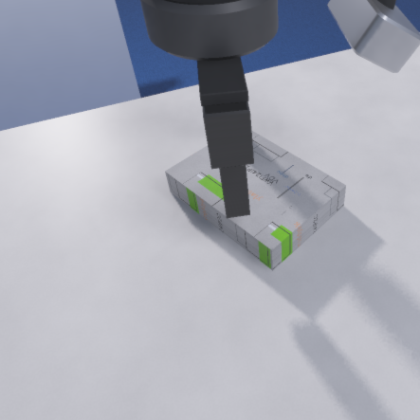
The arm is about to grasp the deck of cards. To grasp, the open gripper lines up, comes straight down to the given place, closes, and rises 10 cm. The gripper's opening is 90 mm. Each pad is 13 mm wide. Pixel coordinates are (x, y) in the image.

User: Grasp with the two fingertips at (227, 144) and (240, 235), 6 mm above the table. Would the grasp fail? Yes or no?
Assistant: Yes
